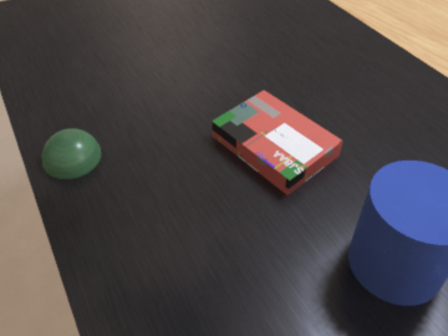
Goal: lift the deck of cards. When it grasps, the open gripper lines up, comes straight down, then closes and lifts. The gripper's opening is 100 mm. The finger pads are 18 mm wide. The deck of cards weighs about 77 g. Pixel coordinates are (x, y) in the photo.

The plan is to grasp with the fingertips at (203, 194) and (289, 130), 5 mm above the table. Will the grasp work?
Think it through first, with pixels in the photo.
Way in: a finger hits the deck of cards at (283, 114).
Answer: No.
